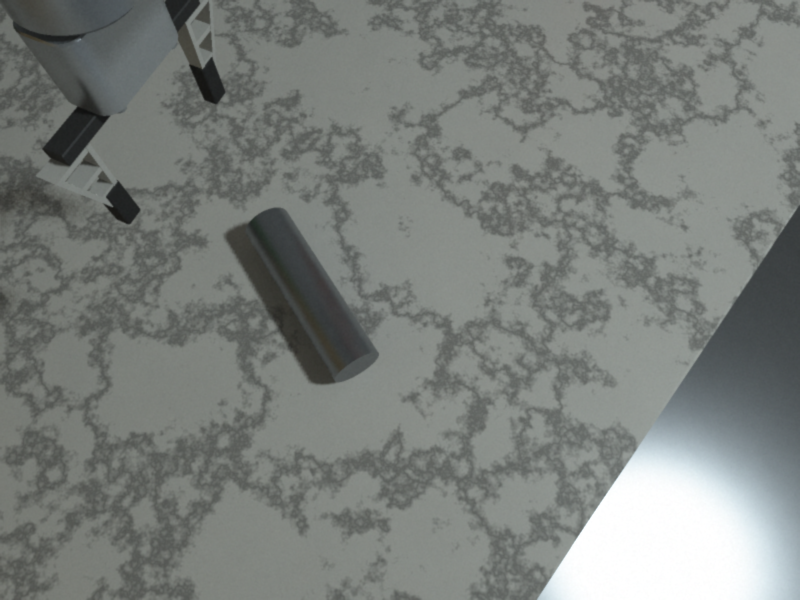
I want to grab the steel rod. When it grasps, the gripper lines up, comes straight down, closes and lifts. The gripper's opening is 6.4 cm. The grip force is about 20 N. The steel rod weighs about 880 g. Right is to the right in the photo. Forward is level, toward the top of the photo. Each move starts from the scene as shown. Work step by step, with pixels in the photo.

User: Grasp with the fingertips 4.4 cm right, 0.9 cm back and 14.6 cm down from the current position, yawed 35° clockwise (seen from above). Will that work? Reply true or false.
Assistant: Open fingertips: (268, 315) and (350, 271)
Their height above the table: 1.5 cm
Way in: clear.
The fingers overlap it by 1.9 cm from their tips.
Width at the pads: 3.3 cm
Once gripped, the pads press on it head-on.
Weight: about 880 g
Center of mass: (310, 291), 0.1 cm horizontally from the middle of where it's gripped
The pads can hold that.
Answer: true

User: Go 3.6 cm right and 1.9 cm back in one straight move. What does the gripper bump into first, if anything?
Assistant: Path of the gripper's tip: (173, 152) to (247, 187)
Height above the table: 16.1 cm to 16.1 cm
Nothing is in the way.
Answer: Nothing
